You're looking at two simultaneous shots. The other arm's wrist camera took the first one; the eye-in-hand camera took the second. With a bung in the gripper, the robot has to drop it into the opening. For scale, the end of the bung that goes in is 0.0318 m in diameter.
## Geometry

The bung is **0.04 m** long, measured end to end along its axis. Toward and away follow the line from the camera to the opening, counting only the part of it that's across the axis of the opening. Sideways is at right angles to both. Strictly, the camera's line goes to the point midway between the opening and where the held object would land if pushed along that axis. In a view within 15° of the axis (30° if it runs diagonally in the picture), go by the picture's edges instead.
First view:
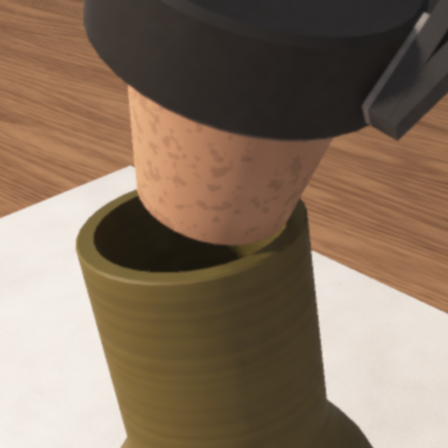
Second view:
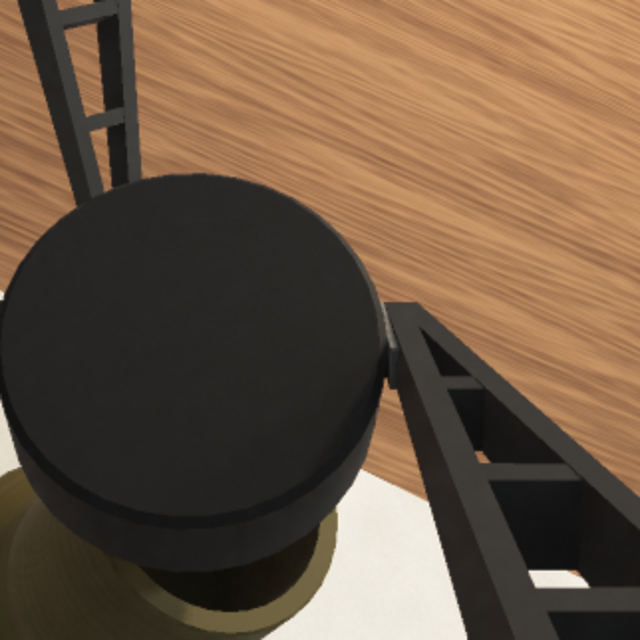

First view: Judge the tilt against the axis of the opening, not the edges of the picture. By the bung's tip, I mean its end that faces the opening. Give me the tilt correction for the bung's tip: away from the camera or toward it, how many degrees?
Toward the camera, 15°

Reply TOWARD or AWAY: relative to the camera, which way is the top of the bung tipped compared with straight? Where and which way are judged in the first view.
TOWARD

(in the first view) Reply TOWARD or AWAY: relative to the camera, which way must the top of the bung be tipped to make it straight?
AWAY

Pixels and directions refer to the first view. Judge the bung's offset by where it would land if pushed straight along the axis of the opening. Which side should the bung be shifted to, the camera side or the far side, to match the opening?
The far side, 3.3 mm.

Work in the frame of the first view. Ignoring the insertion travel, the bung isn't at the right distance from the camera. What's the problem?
It's too close to the camera.

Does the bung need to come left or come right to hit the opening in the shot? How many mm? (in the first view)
Left, 4.6 mm

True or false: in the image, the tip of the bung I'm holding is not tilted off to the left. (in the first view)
False

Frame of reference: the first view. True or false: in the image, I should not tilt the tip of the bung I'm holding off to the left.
True
